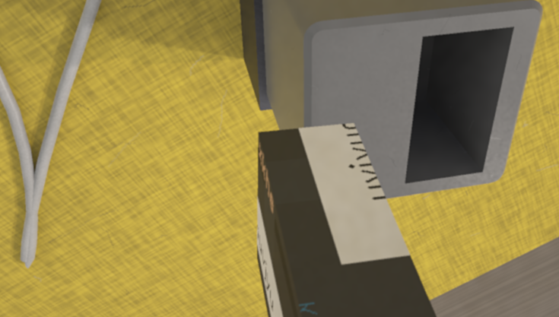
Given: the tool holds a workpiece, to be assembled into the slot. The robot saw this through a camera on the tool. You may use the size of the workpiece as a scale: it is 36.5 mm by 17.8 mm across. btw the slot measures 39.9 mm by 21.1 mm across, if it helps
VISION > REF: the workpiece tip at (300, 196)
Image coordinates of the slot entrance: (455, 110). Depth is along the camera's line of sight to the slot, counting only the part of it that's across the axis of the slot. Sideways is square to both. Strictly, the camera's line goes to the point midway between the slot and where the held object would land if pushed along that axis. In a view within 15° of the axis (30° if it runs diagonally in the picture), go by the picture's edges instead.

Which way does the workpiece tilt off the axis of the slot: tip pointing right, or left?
right
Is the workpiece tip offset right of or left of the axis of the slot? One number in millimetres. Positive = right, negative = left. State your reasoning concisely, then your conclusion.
Tip at (300, 196), slot at (455, 110)
Gap along the axis ≈ 17.9 mm
Pushed straight in, it lands at (283, 146)
Its miss has a component of 166.3 px left
Scale that way ≈ 4.37 px/mm
Offset = 166.3 / 4.37 = 38.1 mm
=> -38.1
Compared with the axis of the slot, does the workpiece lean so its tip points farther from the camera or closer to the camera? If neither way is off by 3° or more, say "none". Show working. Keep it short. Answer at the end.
Tip at (300, 196)
20 mm back along its center line: (324, 277)
If it were straight, that would be at (325, 267)
The difference has a component of 8.6 px farther from the camera
At about 3.95 px/mm, that's 8.6 / 3.95 = 2.2 mm
Its back end leans asin(2.2 / 20) = 6° that way, so its tip points closer to the camera
=> closer
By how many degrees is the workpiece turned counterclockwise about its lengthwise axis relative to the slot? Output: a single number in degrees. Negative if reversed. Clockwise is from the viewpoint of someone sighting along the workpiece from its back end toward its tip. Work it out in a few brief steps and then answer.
Across its tip, its midline runs from (257, 201) to (343, 191)
Matched to the slot, that would run from (257, 202) to (343, 190)
So it's rolled about 2° clockwise
=> -2
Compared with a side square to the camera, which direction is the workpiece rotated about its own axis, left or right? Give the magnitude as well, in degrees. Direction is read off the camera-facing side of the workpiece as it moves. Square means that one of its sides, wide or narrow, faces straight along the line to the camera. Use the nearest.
14° right
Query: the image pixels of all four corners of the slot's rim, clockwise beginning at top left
(422, 36), (514, 26), (482, 172), (404, 183)
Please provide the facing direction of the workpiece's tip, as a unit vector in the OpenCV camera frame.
[-0.19, -0.66, 0.72]
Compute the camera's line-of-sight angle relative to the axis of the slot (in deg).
41
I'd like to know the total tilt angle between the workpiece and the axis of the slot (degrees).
8
